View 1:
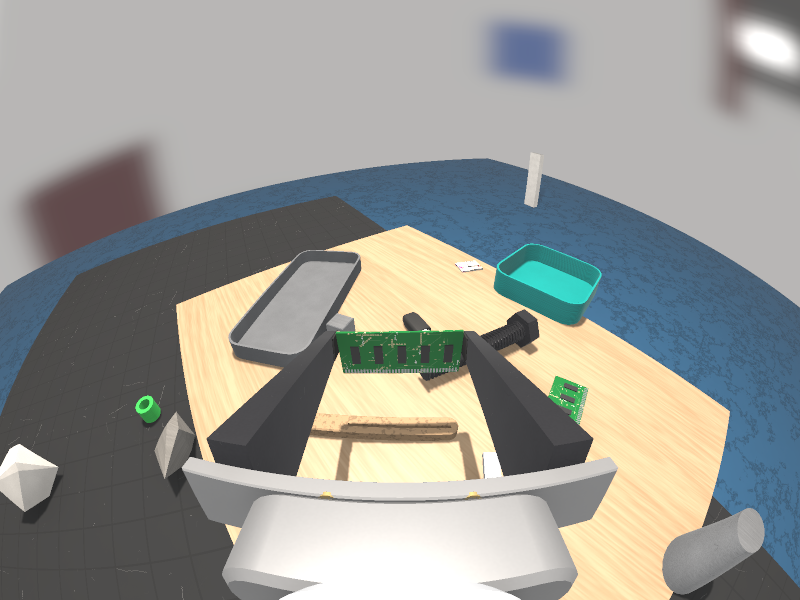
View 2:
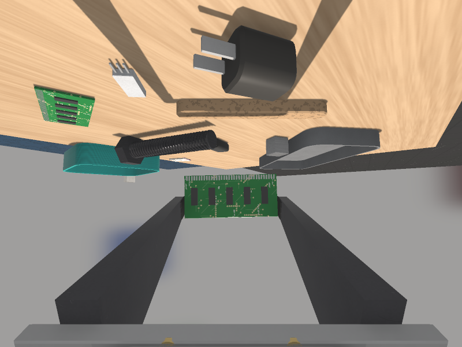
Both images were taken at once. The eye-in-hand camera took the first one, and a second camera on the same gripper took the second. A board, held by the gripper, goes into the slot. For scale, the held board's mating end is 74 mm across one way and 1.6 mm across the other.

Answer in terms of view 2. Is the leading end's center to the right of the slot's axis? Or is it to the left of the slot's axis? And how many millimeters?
1.5 mm left

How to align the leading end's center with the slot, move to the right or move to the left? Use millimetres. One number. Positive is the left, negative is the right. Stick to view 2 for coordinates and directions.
-1.5

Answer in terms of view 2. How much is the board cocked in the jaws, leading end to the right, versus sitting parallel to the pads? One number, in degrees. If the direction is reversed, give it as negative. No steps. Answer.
-1

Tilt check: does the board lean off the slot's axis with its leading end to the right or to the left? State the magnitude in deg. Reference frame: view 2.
1° left

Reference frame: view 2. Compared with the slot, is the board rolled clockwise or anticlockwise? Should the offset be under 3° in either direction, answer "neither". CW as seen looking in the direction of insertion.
neither

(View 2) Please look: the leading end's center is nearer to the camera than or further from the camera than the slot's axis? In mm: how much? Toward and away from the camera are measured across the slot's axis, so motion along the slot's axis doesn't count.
12.4 mm further
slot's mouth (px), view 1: [399, 426]
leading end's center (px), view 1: [400, 372]
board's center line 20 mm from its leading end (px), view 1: [400, 349]
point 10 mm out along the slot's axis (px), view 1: [399, 419]
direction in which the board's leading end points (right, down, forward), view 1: [0.02, 0.83, 0.55]
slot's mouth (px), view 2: [231, 115]
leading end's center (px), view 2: [230, 174]
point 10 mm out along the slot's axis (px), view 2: [231, 127]
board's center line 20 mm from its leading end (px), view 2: [230, 199]
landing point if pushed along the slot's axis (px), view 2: [229, 120]
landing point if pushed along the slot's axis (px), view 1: [401, 412]

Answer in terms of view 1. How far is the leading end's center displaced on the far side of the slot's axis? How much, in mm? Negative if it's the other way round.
12.4

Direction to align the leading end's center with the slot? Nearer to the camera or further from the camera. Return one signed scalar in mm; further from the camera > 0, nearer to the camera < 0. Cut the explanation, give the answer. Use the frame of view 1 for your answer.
-12.4

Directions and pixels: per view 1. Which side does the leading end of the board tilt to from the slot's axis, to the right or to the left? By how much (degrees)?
1° right

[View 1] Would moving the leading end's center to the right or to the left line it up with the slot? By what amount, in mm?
1.7 mm left

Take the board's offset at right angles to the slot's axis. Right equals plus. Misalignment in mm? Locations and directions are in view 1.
1.7 mm
